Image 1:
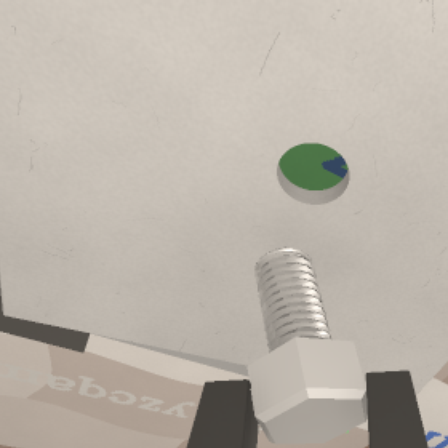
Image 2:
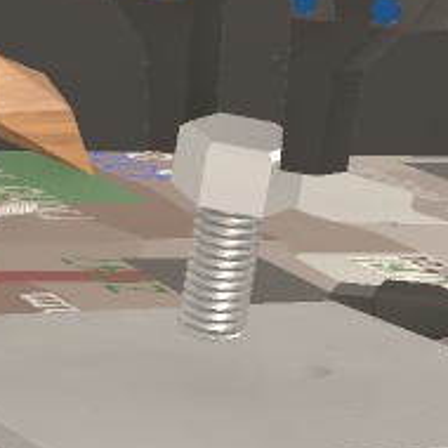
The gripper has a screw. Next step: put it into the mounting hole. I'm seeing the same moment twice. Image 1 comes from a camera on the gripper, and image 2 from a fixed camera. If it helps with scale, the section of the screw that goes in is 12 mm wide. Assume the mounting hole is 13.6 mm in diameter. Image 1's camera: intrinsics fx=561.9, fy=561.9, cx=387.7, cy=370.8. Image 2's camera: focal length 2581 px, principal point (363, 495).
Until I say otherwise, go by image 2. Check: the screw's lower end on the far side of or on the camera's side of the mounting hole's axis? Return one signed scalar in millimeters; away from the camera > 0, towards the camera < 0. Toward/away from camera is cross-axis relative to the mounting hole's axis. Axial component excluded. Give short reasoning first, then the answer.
Image 2: leading end at (210, 328), mounting hole at (293, 369)
Image 1: leading end at (283, 266), mounting hole at (313, 175)
Let g be the gap along the axis, d the offset away from image 2's camera, and s the offset to the right in image 2
s ≈ -14.8 mm
In image 2 it looks 6.1 mm out along the axis: 0.98 g + 0.22 d = 6.1
In image 1 it looks 17.8 mm out along the axis: 0.59 g - 0.6 d - 0.54 s = 17.8
Solving: g = 8.1 mm, d = -8.4 mm
Answer: -8.4

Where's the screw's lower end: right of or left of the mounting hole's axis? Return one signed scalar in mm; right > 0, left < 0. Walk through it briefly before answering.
Leading end at (210, 328), mounting hole at (293, 369)
Gap along the axis ≈ 8.1 mm
Pushed straight in, it lands at (207, 374)
Its miss has a component of 85.2 px left
Scale that way ≈ 5.75 px/mm
Offset = 85.2 / 5.75 = 14.8 mm
Answer: -14.8

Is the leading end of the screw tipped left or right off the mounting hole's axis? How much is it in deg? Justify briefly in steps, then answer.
Leading end at (210, 328)
30 mm back along its center line: (239, 163)
If it were straight, that would be at (221, 153)
The difference has a component of 19.3 px right
At about 5.97 px/mm, that's 19.3 / 5.97 = 3.2 mm
Its back end leans asin(3.2 / 30) = 6° that way, so its leading end points left
Answer: 6 degrees left

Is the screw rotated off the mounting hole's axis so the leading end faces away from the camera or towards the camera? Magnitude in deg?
10 degrees away
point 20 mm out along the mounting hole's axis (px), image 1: (311, 249)
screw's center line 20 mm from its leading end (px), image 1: (301, 348)
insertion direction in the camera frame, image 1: [-0.06, -0.82, 0.57]
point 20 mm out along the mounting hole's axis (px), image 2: (301, 257)
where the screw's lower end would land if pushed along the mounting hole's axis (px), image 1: (285, 238)

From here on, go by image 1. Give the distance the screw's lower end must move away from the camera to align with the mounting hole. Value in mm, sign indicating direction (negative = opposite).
-16.3

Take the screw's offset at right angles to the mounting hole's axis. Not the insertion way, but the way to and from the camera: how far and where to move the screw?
16.3 mm closer to the camera
